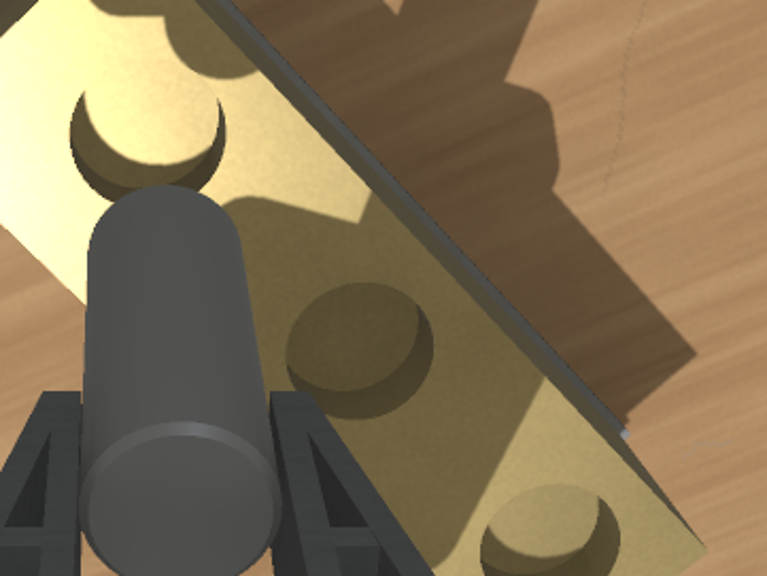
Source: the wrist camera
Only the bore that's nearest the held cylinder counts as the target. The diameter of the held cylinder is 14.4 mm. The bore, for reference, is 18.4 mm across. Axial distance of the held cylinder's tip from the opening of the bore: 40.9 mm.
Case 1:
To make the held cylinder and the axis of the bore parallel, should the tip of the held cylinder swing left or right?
left

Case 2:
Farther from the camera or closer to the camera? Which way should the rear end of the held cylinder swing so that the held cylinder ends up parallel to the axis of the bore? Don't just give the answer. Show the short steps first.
If it were straight, the held cylinder would be seen about 19° from end-on
It's seen about 25° from end-on
Its rear end leans 25 - 19 = 6° farther from the camera, so its tip points closer to the camera
=> closer

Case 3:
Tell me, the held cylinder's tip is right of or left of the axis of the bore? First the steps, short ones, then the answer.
Tip at (164, 253), bore at (147, 135)
Gap along the axis ≈ 40.9 mm
Pushed straight in, it lands at (141, 140)
Its miss has a component of 7.8 px left
Scale that way ≈ 8.6 px/mm
Offset = 7.8 / 8.6 = 0.9 mm
=> left
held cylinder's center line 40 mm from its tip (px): (179, 489)
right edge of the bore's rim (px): (224, 118)
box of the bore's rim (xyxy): [69, 57, 226, 210]
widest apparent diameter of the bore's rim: 157 px
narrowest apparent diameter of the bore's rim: 152 px
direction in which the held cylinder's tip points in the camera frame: [0.00, -0.46, 0.89]
